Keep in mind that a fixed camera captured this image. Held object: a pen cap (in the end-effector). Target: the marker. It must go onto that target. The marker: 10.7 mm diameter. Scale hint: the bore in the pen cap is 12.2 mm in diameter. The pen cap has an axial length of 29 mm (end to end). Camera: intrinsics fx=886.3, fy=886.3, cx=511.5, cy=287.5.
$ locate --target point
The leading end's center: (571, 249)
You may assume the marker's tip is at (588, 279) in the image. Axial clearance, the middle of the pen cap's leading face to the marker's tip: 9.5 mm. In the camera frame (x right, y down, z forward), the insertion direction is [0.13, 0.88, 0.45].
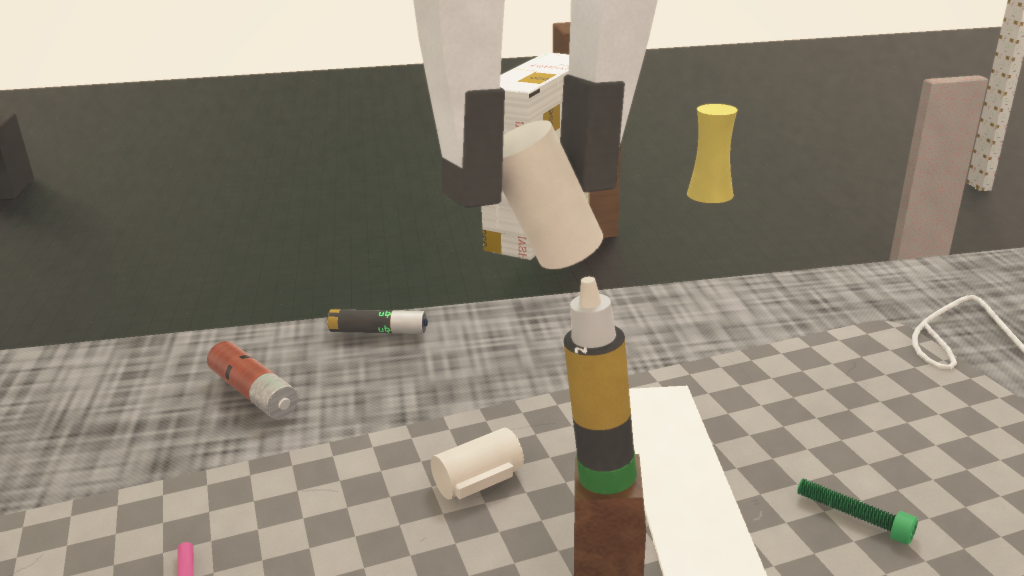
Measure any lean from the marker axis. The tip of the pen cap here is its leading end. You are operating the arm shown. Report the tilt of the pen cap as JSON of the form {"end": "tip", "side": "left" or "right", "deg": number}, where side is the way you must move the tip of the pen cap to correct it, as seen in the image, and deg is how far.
{"end": "tip", "side": "left", "deg": 18}
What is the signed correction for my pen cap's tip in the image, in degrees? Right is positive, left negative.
-18°
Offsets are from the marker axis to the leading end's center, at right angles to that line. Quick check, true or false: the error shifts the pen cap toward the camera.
True
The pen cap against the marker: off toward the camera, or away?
toward the camera
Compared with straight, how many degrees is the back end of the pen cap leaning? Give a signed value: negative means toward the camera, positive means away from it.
-2°
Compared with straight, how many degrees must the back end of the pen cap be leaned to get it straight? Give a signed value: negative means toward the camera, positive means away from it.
+2°
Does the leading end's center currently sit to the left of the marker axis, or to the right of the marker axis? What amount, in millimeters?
3 mm left
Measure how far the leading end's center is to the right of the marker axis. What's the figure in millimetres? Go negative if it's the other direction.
-3
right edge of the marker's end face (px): (594, 279)
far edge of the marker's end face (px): (587, 276)
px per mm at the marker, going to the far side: 1.9
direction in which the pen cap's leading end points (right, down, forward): [0.43, 0.79, 0.44]
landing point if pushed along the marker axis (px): (575, 286)
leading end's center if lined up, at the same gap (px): (584, 243)
